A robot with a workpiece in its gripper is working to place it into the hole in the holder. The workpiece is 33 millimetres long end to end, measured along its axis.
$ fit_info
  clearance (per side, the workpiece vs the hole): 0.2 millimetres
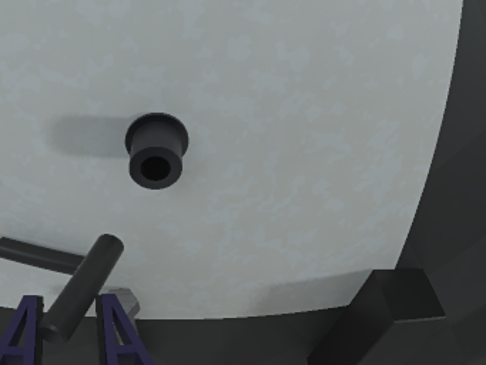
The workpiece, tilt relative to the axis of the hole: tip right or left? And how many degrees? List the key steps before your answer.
Tip at (111, 243)
30 mm back along its center line: (56, 327)
If it were straight, that would be at (94, 335)
The difference has a component of 38.7 px left
At about 4.77 px/mm, that's 38.7 / 4.77 = 8.1 mm
Its tail end leans asin(8.1 / 30) = 16° that way, so its tip points right
=> Right, 16 degrees

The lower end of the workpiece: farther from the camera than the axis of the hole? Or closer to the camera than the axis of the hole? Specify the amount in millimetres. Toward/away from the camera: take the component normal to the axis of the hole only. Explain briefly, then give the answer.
Tip at (111, 243), hole at (155, 168)
Gap along the axis ≈ 9.3 mm
Pushed straight in, it lands at (115, 220)
Its miss has a component of 54.5 px farther from the camera
Scale that way ≈ 2.93 px/mm
Offset = 54.5 / 2.93 = 18.6 mm
=> Farther, 18.6 mm
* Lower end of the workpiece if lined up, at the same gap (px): (154, 191)
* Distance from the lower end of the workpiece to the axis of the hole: 20.6 mm
